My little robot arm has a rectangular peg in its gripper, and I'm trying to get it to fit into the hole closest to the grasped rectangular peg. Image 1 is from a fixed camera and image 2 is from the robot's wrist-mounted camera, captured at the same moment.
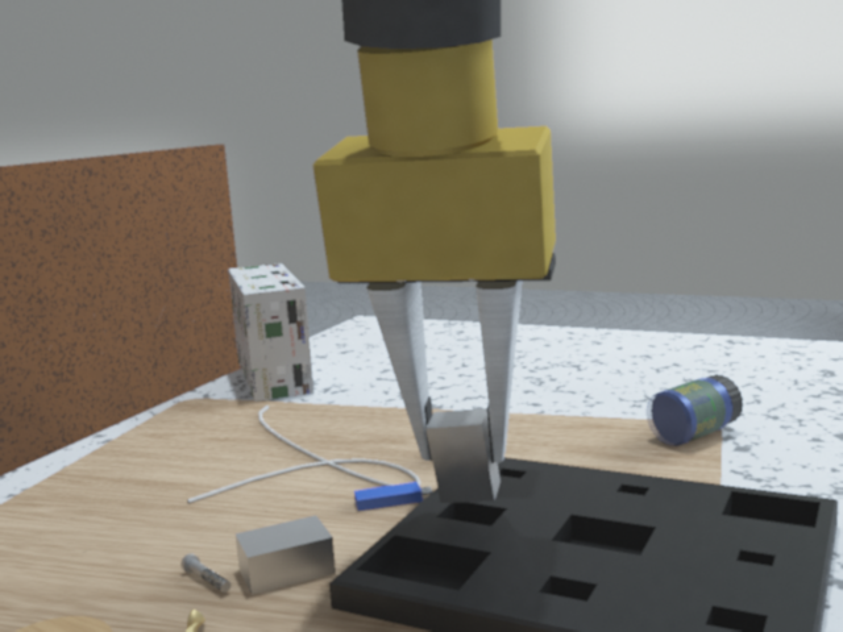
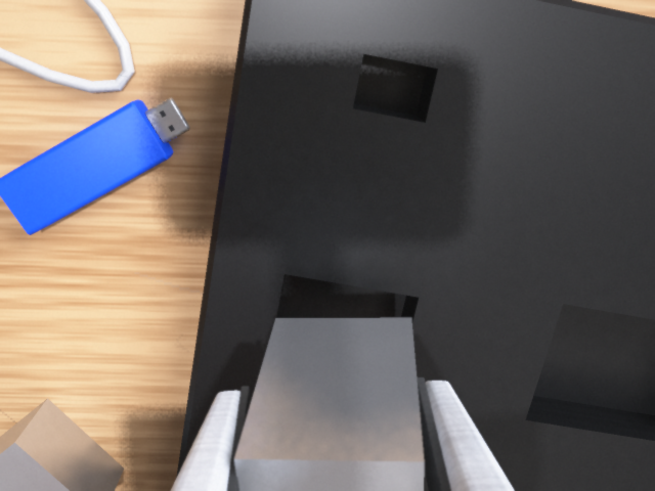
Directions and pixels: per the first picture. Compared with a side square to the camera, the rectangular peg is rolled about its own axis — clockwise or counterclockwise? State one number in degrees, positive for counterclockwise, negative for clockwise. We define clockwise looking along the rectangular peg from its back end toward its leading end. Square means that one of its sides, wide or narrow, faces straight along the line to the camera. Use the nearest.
-15

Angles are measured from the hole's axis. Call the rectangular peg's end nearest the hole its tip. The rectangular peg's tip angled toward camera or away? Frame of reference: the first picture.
away

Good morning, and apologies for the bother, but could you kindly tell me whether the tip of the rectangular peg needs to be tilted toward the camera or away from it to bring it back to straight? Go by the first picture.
Toward

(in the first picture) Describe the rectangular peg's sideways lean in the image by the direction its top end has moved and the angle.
Left, 7°

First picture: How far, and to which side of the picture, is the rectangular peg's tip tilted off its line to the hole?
7° to the right

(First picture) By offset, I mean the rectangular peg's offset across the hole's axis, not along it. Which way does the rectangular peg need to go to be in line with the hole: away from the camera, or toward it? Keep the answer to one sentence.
It needs to go away from the camera.

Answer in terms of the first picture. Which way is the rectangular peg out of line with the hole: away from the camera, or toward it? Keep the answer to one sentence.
It is out of line toward the camera.

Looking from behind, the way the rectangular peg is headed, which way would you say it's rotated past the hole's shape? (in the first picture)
Counterclockwise.

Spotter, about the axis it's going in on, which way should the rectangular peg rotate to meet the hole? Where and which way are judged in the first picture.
Clockwise
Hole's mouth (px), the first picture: (472, 512)
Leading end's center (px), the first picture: (470, 492)
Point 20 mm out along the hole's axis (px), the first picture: (470, 477)
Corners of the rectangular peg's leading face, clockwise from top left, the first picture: (447, 484), (500, 481), (494, 500), (440, 503)
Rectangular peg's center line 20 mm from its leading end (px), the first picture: (464, 458)
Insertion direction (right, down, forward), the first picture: [0.06, 0.97, 0.22]
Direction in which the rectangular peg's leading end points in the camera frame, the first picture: [0.18, 0.94, 0.29]
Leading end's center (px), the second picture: (344, 357)
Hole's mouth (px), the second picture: (342, 330)
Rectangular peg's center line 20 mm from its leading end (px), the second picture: (339, 416)
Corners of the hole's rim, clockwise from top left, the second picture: (284, 274), (419, 297), (397, 382), (268, 361)
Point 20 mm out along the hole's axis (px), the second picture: (346, 371)
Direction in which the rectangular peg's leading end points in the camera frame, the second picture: [0.07, -0.40, 0.91]
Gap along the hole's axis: 1.21 cm
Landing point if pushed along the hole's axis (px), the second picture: (342, 333)
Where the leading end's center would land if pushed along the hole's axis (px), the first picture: (471, 513)

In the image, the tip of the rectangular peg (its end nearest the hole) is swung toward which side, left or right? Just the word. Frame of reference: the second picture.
right
